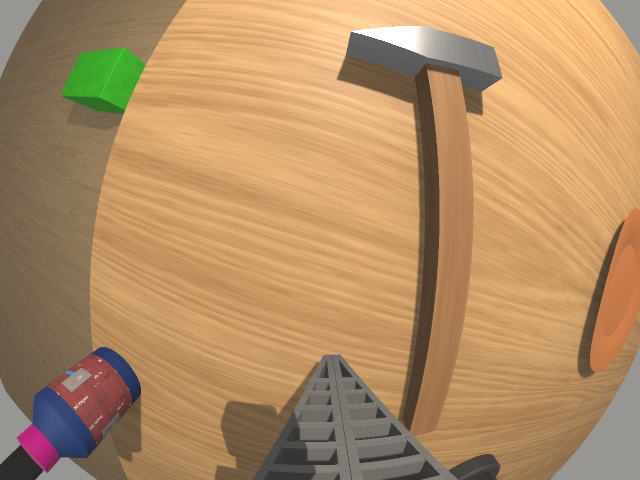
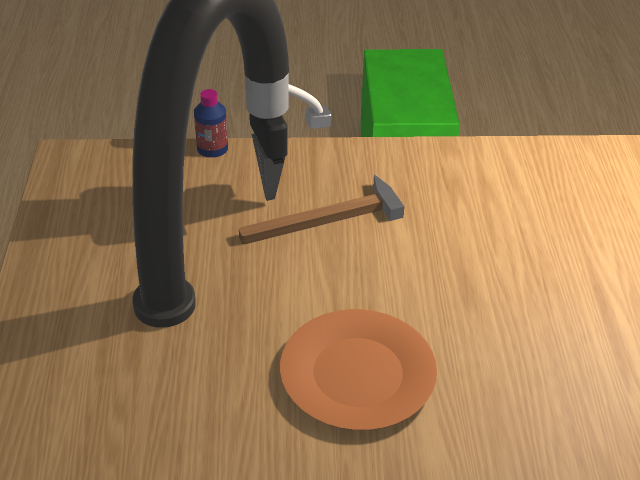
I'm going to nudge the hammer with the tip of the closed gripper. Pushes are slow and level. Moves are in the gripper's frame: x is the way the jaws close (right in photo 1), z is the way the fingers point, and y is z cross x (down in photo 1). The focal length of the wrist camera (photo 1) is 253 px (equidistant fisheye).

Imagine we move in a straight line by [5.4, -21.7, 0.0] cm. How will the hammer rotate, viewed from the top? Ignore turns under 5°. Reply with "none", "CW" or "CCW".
CW

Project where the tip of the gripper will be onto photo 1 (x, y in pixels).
[417, 10]

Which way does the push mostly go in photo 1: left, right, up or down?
up

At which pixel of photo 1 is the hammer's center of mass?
[444, 82]
